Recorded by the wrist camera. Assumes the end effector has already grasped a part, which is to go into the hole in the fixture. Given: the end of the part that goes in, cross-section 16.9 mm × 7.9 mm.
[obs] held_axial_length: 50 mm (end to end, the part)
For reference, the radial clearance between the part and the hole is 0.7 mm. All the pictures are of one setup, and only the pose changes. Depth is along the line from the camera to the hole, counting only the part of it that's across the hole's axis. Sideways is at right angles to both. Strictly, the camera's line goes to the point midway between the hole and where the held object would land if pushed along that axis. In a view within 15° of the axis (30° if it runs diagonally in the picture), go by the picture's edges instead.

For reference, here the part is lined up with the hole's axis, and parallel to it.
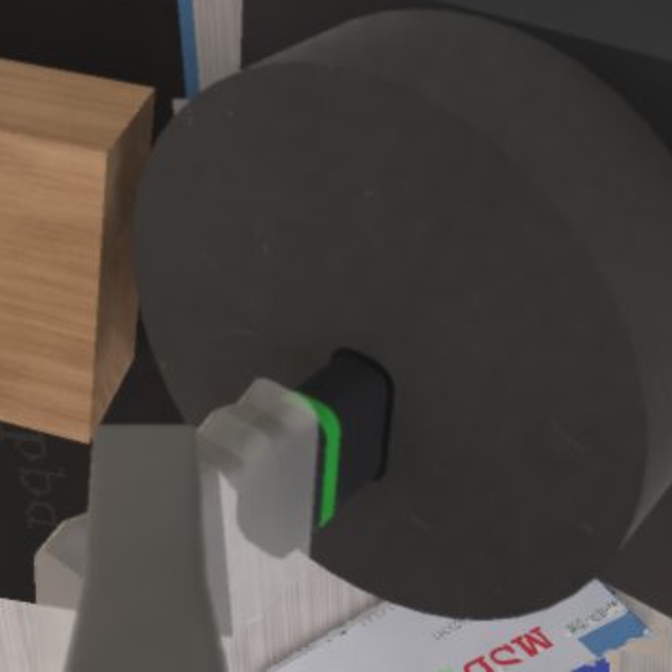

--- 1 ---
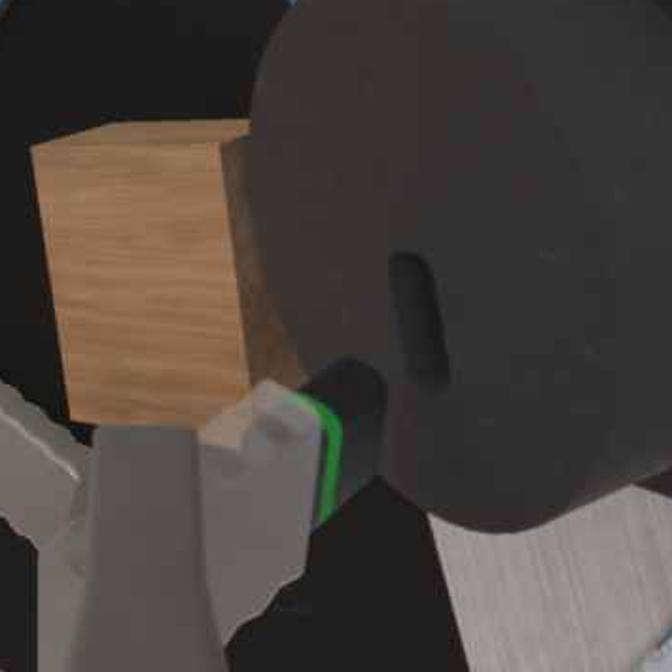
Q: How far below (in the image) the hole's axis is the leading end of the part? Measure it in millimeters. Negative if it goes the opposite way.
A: 8.4

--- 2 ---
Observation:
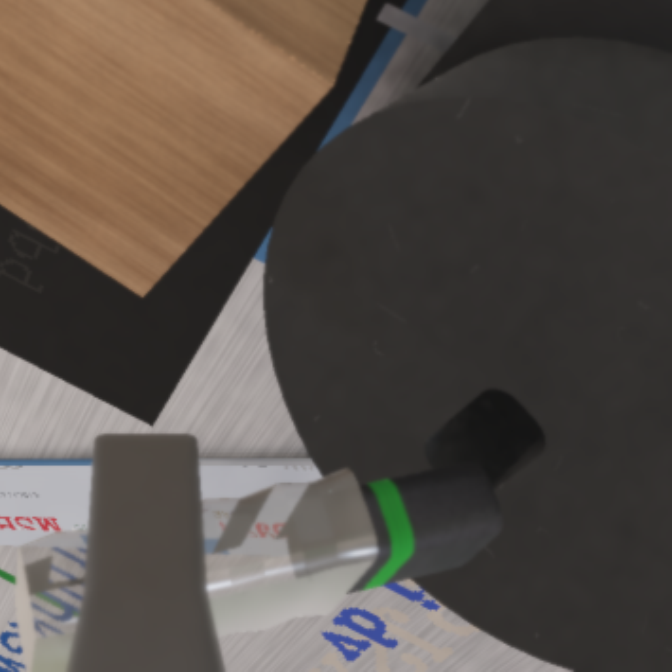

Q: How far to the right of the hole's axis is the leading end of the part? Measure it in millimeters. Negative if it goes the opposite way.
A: 4.2

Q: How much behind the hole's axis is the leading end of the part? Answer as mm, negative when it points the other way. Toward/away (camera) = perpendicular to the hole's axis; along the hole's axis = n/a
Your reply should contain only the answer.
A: -3.1

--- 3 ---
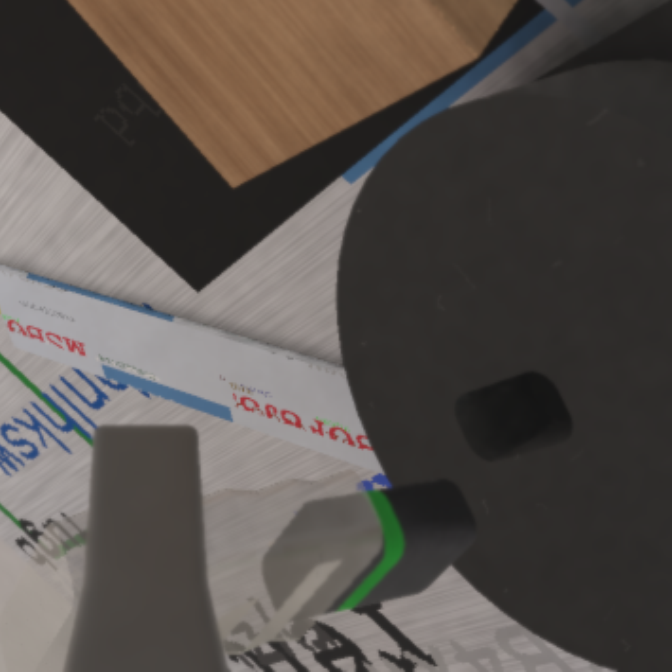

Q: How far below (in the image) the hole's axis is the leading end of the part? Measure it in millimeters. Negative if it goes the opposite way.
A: 7.3

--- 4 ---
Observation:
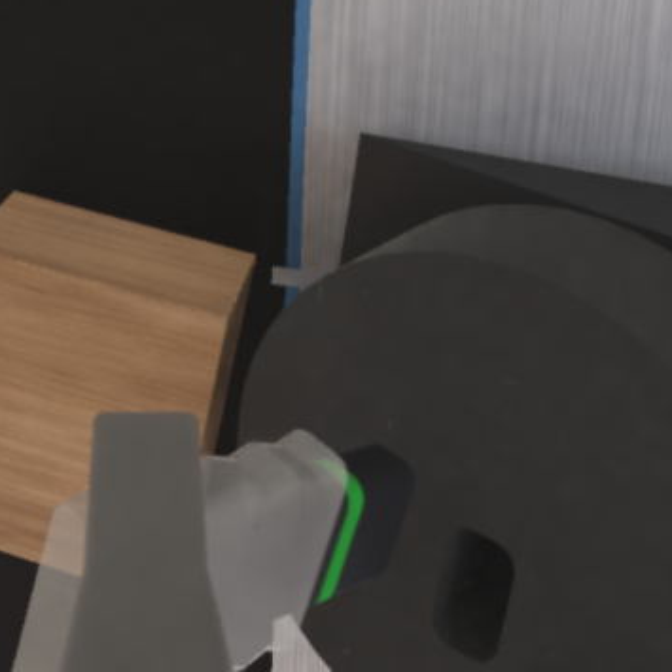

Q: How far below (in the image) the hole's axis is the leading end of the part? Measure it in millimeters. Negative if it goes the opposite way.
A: -14.8

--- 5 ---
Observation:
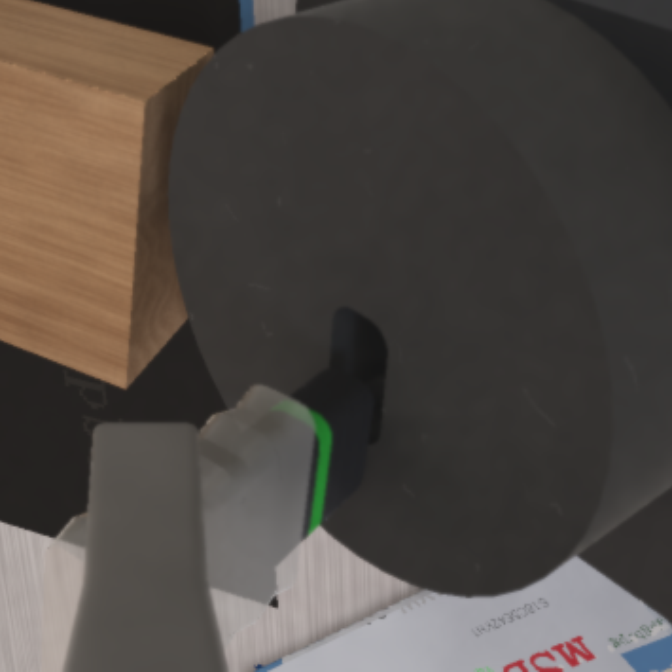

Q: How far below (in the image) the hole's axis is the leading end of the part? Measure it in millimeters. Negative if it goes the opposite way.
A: 4.7

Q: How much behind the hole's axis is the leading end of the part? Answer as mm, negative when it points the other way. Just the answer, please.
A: 5.8

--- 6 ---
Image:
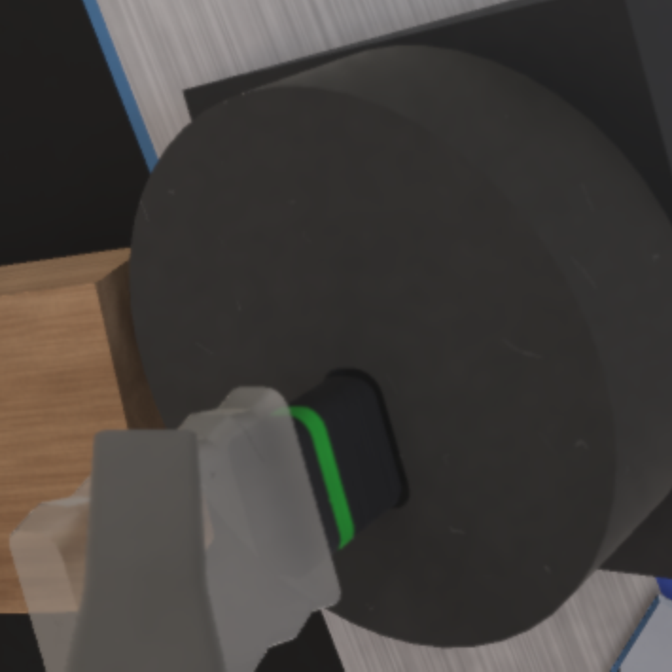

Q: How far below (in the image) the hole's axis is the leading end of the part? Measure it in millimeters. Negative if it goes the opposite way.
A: -0.1

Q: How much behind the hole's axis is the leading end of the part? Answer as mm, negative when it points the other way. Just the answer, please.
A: 0.1
